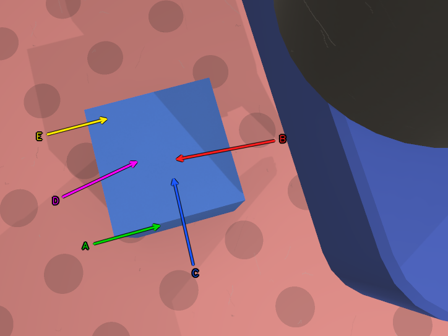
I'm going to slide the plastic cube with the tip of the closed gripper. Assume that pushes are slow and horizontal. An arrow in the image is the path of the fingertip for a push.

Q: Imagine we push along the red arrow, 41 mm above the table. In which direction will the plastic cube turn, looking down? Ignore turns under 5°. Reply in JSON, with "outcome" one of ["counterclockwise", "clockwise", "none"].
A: {"outcome": "none"}
